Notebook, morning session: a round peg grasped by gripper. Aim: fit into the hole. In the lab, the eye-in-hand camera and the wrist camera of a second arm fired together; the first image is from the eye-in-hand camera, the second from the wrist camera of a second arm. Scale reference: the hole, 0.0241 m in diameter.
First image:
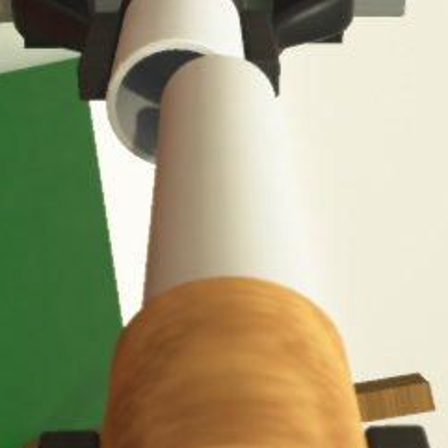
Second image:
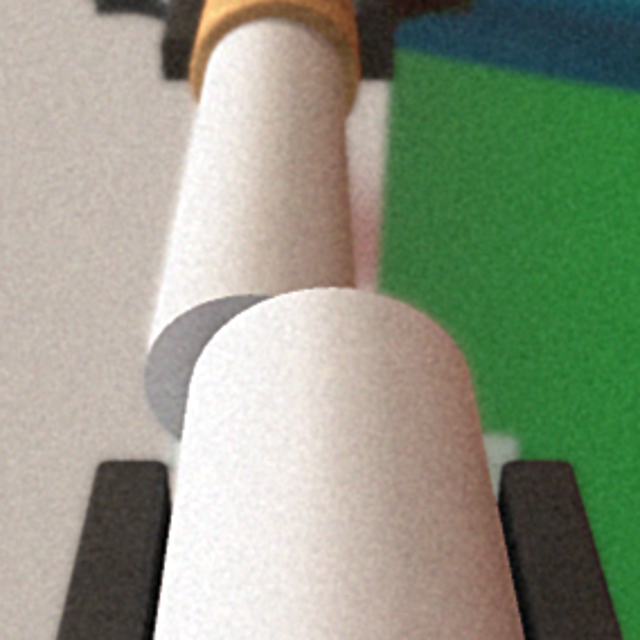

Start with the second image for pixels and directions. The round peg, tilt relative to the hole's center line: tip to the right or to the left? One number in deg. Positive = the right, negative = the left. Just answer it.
-0.2
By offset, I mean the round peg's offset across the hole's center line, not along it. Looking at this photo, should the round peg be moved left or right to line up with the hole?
It should be moved right.
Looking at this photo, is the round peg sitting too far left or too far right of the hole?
It's sitting too far left.
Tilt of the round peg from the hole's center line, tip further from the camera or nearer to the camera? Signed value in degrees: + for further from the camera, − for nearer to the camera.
-0.5
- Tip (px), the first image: (218, 107)
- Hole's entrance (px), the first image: (177, 106)
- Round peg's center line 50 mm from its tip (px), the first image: (225, 270)
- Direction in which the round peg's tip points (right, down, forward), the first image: [-0.01, -0.42, 0.91]
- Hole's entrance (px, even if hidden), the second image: (331, 399)
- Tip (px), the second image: (252, 384)
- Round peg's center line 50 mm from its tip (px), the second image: (271, 138)
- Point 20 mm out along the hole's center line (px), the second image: (328, 274)
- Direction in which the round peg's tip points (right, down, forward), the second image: [0.00, 0.42, -0.91]
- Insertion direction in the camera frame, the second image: [0.00, 0.43, -0.90]
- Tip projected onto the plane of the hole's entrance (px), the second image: (252, 395)
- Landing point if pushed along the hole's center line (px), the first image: (218, 104)
